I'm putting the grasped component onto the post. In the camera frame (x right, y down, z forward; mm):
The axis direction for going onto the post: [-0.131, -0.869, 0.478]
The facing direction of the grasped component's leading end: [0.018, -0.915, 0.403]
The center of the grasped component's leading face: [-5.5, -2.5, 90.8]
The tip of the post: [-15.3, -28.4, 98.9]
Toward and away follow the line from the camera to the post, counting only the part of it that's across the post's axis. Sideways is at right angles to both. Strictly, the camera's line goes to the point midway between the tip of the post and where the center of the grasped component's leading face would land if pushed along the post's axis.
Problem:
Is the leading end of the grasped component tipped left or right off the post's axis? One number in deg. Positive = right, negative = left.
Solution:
+8.4
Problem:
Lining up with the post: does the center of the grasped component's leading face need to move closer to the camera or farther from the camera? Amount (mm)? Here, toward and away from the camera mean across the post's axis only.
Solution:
5 mm closer
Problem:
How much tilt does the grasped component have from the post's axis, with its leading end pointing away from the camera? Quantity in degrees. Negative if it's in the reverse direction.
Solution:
-5.4
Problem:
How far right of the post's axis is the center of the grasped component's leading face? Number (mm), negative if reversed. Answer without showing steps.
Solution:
+6
